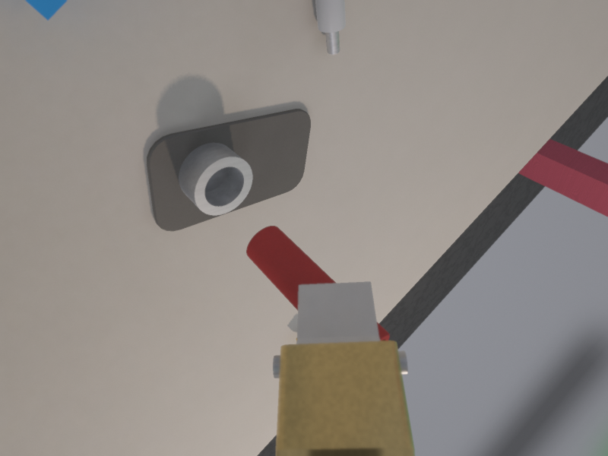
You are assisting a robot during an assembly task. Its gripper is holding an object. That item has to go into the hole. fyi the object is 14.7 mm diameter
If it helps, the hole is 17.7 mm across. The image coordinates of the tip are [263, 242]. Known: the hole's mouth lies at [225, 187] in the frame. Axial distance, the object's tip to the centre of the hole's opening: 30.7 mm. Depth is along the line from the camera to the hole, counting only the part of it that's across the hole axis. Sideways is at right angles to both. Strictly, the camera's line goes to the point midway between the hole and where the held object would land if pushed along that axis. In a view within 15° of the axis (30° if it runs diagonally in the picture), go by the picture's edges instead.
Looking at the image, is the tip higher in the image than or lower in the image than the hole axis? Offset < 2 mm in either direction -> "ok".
Lower
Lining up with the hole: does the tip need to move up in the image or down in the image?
Up
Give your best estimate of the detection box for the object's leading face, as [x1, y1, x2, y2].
[246, 225, 280, 258]
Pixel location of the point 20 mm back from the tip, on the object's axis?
[299, 279]
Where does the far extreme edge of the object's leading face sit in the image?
[271, 249]
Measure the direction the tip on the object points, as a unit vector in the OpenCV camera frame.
[-0.64, -0.58, 0.50]
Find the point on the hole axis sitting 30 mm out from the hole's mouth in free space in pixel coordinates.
[270, 228]
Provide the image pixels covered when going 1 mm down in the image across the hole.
2.6
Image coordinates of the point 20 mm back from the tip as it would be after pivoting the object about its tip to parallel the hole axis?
[299, 277]
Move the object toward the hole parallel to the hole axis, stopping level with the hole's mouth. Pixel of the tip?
[218, 199]
